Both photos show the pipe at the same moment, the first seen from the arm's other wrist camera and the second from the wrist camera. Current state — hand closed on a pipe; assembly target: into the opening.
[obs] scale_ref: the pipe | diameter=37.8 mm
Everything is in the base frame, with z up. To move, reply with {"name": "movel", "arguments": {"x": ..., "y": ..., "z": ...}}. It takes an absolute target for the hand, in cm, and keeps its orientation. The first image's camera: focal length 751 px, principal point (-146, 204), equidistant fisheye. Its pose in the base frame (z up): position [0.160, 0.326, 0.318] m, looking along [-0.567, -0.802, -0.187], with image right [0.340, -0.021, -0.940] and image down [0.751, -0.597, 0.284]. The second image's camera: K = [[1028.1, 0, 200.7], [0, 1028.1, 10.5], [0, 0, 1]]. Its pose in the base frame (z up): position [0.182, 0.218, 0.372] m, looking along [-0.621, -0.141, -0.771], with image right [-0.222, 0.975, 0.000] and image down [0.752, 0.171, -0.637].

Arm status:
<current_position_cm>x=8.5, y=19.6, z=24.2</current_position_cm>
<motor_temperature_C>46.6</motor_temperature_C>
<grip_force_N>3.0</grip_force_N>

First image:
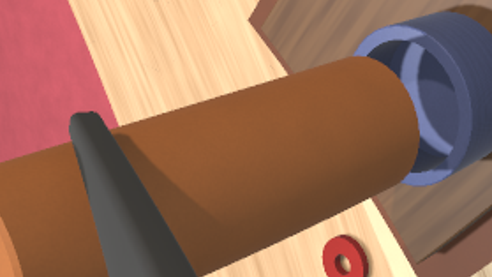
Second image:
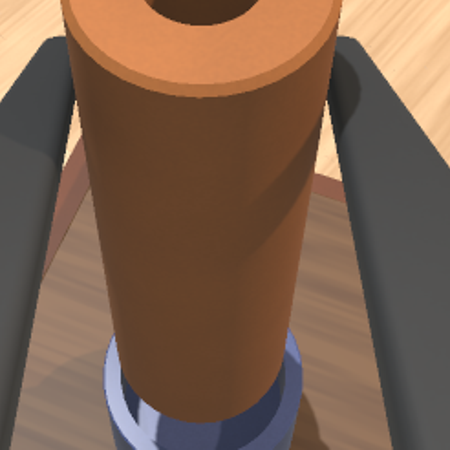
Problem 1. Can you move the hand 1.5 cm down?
{"name": "movel", "arguments": {"x": 8.5, "y": 19.6, "z": 22.7}}
